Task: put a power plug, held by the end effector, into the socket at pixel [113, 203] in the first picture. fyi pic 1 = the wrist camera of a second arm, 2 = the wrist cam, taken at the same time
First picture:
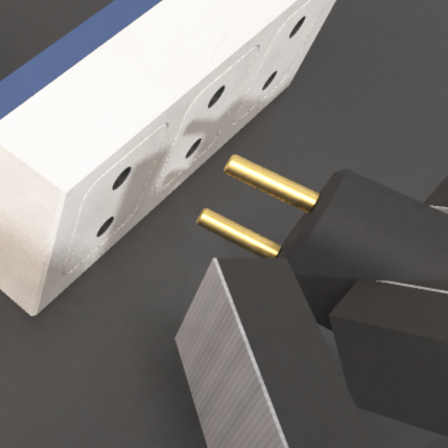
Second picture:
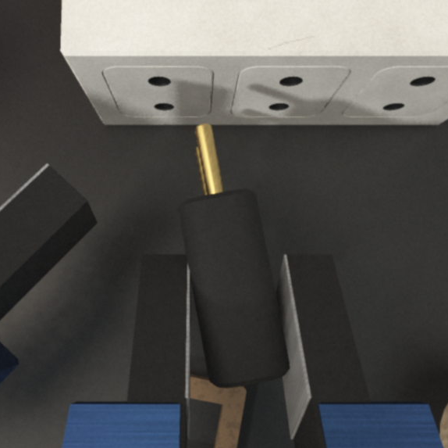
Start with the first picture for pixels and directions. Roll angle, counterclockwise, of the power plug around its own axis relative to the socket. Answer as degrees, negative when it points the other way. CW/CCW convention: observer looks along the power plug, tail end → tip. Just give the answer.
0
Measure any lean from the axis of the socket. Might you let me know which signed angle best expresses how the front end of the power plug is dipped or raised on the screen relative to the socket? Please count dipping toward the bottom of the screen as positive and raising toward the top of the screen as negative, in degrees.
+8°
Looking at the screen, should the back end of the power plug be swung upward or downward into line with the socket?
downward
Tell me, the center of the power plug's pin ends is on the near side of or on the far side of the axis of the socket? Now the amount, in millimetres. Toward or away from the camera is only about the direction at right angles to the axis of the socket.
0.2 mm to the far side
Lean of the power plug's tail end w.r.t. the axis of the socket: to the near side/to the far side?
far side
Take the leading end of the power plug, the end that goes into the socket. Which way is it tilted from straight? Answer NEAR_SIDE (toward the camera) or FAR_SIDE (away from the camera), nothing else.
NEAR_SIDE
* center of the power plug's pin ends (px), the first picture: (213, 190)
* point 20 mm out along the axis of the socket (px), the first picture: (184, 255)
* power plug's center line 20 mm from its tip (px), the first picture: (302, 234)
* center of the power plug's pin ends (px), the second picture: (202, 137)
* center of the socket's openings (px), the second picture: (161, 95)
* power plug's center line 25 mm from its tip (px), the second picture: (218, 225)
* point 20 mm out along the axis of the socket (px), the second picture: (161, 160)
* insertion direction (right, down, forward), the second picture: [0.00, -1.00, 0.10]
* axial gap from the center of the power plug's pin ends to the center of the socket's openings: 16.0 mm
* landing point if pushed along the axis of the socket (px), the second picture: (202, 81)
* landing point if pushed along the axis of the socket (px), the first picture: (154, 150)
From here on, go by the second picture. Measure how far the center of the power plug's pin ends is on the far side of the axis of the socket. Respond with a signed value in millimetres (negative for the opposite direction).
-9.8
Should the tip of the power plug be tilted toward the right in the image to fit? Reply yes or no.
yes
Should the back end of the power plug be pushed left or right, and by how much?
Left, 10°
